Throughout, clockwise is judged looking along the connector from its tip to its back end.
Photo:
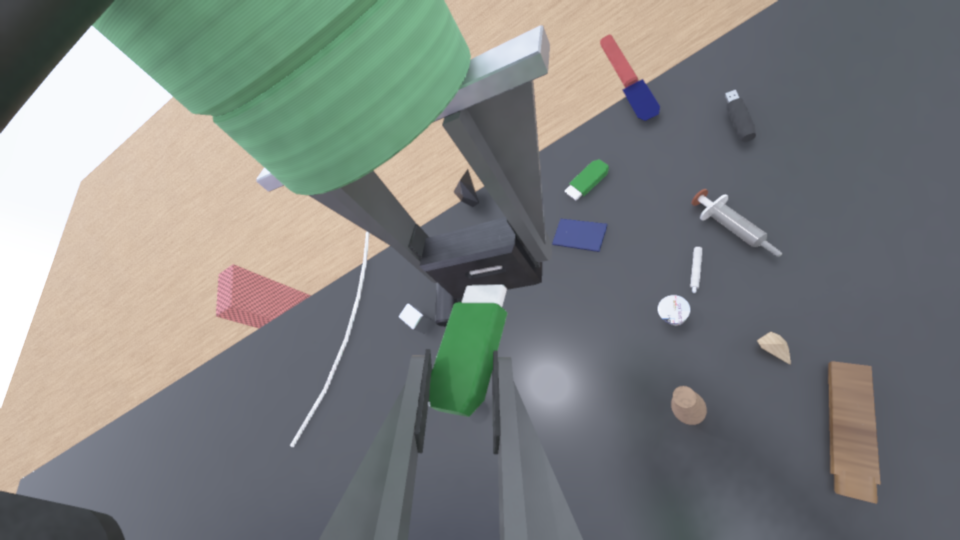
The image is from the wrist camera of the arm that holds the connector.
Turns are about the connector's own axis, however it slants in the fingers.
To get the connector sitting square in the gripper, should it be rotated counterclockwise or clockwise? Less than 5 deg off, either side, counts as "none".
Counterclockwise
